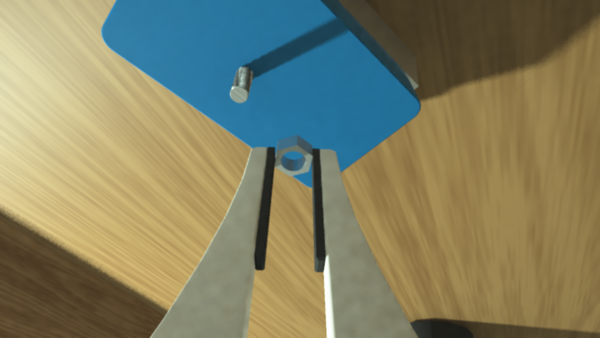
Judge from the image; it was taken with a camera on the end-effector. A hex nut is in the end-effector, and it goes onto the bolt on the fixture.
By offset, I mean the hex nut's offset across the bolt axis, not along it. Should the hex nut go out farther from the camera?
No
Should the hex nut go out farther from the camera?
No
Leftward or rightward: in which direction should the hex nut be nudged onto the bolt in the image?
Leftward
